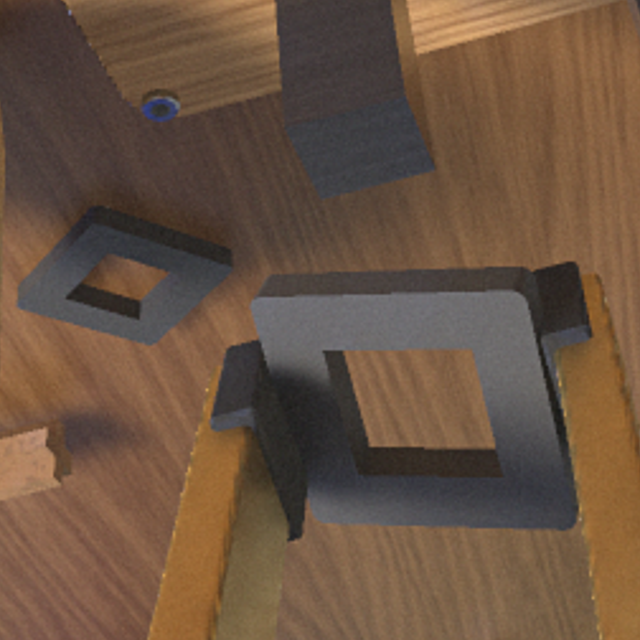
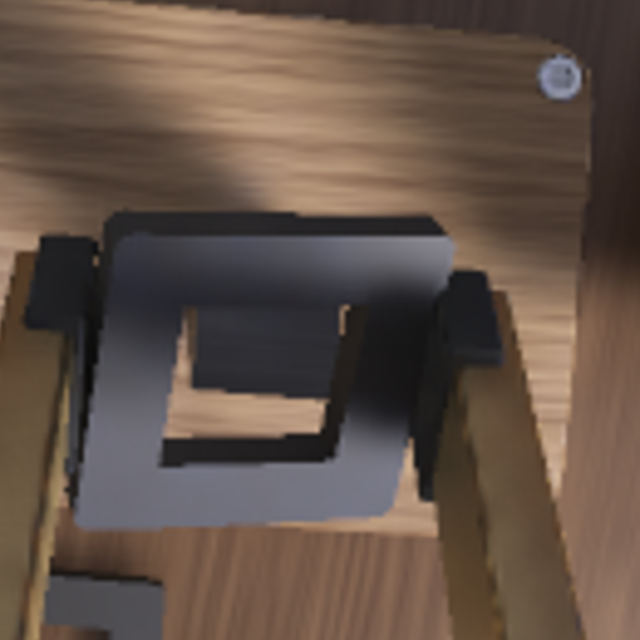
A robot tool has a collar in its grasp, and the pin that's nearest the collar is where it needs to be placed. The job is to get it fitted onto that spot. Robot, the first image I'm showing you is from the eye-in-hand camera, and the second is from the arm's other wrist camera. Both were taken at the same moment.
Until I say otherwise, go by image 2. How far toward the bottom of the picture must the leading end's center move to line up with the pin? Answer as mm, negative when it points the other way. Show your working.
Leading end at (248, 360), pin at (268, 325)
Gap along the axis ≈ 34.5 mm
Pushed straight on, it lands at (235, 322)
Its miss has a component of 3.5 px toward the top of the picture
Scale that way ≈ 9.06 px/mm
Offset = 3.5 / 9.06 = 0.4 mm
=> 0.4

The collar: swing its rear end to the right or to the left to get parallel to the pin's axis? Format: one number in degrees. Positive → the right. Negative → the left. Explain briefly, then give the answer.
Leading end at (248, 360)
10 mm back along its center line: (281, 422)
If it were straight, that would be at (253, 374)
The difference has a component of 28.6 px to the right
At about 11.8 px/mm, that's 28.6 / 11.8 = 2.4 mm
Its rear end leans asin(2.4 / 10) = 14° that way, so its leading end points to the left
=> -14

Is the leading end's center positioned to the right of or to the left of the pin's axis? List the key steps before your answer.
Leading end at (248, 360), pin at (268, 325)
Gap along the axis ≈ 34.5 mm
Pushed straight on, it lands at (235, 322)
Its miss has a component of 33.1 px to the left
Scale that way ≈ 9.21 px/mm
Offset = 33.1 / 9.21 = 3.6 mm
=> left

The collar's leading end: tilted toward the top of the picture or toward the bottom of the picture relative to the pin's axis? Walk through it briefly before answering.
Leading end at (248, 360)
10 mm back along its center line: (281, 422)
If it were straight, that would be at (253, 374)
The difference has a component of 50.1 px toward the bottom of the picture
At about 11.51 px/mm, that's 50.1 / 11.51 = 4.4 mm
Its rear end leans asin(4.4 / 10) = 26° that way, so its leading end points toward the top of the picture
=> up
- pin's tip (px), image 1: (362, 149)
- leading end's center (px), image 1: (424, 386)
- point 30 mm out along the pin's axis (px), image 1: (387, 358)
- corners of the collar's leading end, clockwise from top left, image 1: (262, 272), (533, 264), (585, 500), (328, 494)
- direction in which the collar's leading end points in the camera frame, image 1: [0.26, -0.39, 0.88]
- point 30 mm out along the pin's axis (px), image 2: (285, 358)
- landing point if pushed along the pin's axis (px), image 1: (389, 143)
